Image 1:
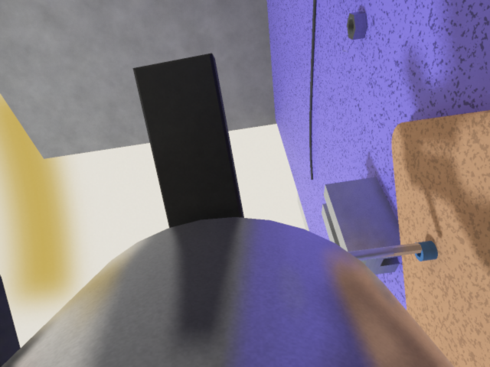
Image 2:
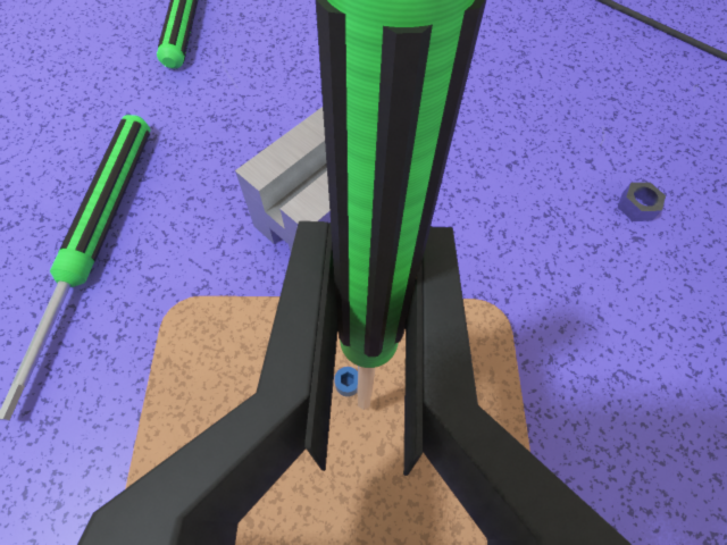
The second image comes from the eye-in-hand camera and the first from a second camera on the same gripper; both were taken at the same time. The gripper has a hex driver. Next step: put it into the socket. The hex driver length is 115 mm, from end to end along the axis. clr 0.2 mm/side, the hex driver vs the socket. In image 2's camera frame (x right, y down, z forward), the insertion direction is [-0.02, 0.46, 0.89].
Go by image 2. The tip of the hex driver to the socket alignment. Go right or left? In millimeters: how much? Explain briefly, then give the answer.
Tip at (363, 403), socket at (347, 379)
Gap along the axis ≈ 2.9 mm
Pushed straight in, it lands at (363, 405)
Its miss has a component of 16.5 px right
Scale that way ≈ 3.66 px/mm
Offset = 16.5 / 3.66 = 4.5 mm
So: Left, 4.5 mm

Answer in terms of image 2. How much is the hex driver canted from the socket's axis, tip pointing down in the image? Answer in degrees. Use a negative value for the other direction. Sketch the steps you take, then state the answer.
Tip at (363, 403)
50 mm back along its center line: (369, 330)
If it were straight, that would be at (369, 339)
The difference has a component of 9.0 px up in the image
At about 5.48 px/mm, that's 9.0 / 5.48 = 1.6 mm
Its back end leans asin(1.6 / 50) = 2° that way, so its tip points down in the image
So: 2

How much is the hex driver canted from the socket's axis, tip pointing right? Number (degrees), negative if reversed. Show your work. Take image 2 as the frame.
Tip at (363, 403)
50 mm back along its center line: (369, 330)
If it were straight, that would be at (369, 339)
The difference has a component of 0.3 px right
At about 5.78 px/mm, that's 0.3 / 5.78 = 0.1 mm
Its back end leans asin(0.1 / 50) = 0° that way
So: 0

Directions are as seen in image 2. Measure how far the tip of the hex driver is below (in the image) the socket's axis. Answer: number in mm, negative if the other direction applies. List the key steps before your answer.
Tip at (363, 403), socket at (347, 379)
Gap along the axis ≈ 2.9 mm
Pushed straight in, it lands at (363, 405)
Its miss has a component of 26.3 px down in the image
Scale that way ≈ 3.67 px/mm
Offset = 26.3 / 3.67 = 7.2 mm
So: 7.2
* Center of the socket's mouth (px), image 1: (418, 251)
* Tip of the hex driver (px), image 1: (419, 247)
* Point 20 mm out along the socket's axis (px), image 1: (366, 259)
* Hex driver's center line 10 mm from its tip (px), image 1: (391, 251)
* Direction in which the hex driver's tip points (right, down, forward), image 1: [0.99, -0.14, -0.05]
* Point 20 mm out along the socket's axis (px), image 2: (346, 357)
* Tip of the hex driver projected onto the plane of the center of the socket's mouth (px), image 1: (427, 246)
